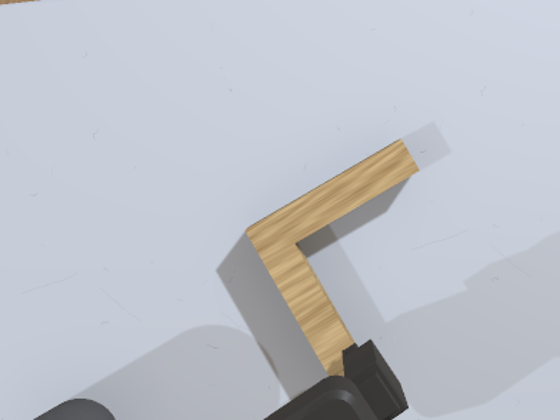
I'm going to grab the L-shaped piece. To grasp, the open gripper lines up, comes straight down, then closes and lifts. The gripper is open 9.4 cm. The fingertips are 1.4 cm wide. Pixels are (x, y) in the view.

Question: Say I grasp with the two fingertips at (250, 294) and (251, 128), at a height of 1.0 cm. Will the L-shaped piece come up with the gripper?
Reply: No.
